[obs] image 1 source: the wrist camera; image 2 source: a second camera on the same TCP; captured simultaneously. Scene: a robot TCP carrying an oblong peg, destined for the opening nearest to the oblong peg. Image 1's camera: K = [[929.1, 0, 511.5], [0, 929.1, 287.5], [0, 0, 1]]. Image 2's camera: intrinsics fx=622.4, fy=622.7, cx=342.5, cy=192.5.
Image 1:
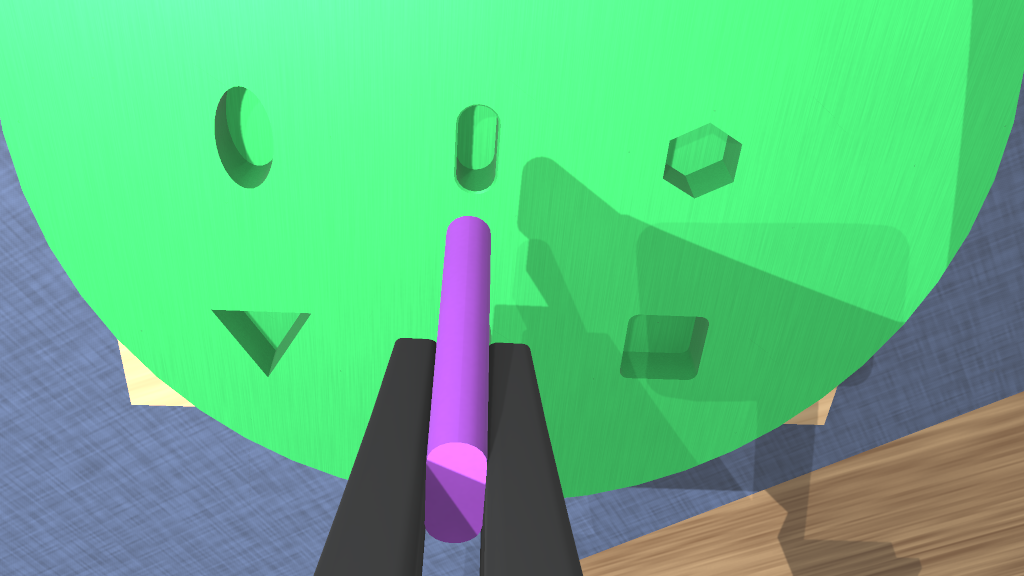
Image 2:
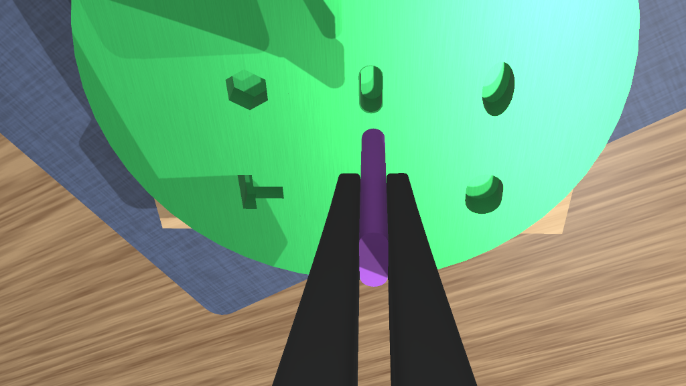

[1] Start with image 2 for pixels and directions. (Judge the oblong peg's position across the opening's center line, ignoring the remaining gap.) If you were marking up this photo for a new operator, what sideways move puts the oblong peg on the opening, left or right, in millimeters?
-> Left, 2 mm

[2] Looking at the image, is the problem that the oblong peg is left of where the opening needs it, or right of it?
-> It's right of it.

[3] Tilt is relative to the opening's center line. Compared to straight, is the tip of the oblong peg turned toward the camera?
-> No

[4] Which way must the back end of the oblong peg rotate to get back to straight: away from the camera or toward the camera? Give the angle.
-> Away from the camera, 2°
